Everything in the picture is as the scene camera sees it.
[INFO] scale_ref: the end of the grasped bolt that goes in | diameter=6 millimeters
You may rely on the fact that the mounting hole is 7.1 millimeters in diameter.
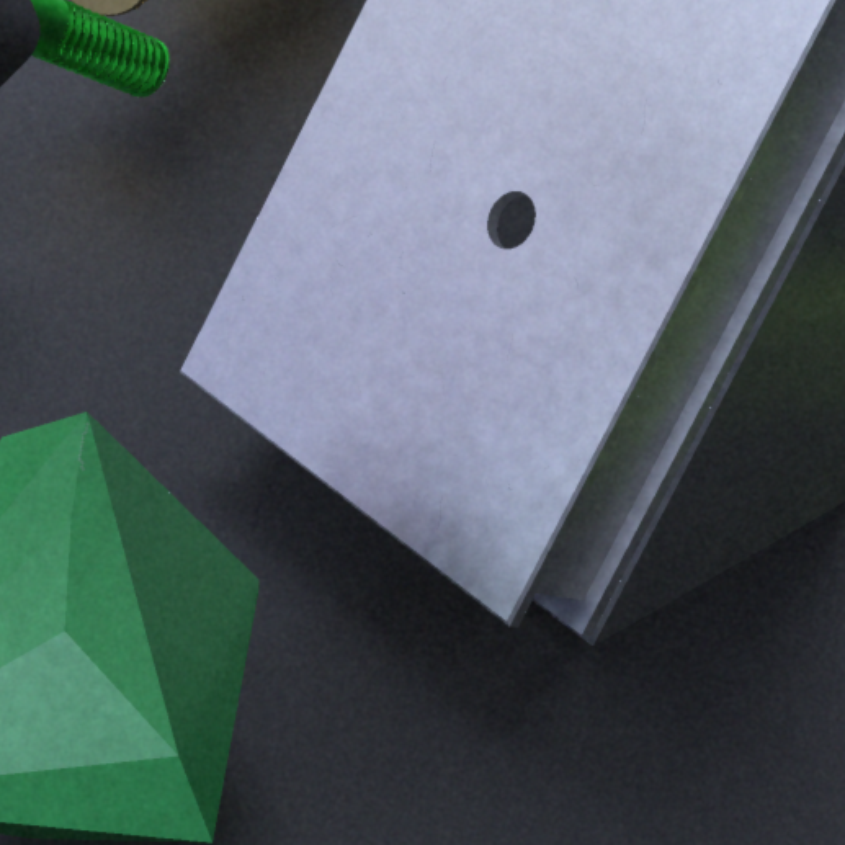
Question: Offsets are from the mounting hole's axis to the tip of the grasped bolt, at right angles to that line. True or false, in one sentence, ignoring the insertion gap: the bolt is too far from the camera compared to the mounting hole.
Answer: True, it is too far from the camera.
